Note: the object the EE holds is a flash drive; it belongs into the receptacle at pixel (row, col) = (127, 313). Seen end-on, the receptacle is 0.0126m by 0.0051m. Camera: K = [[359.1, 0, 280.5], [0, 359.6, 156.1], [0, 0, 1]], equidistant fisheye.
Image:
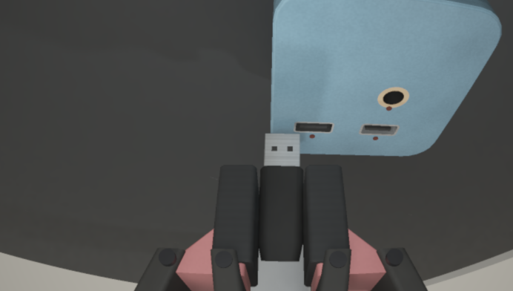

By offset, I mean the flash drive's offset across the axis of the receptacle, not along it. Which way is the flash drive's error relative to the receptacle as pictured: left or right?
Left
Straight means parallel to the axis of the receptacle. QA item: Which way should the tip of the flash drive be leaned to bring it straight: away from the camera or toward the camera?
The tip should be leaned 12° away from the camera.
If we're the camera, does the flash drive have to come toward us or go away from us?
toward us
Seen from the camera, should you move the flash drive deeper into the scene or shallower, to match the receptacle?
Shallower
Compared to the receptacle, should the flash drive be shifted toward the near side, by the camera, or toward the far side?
Toward the near side, 1 mm.
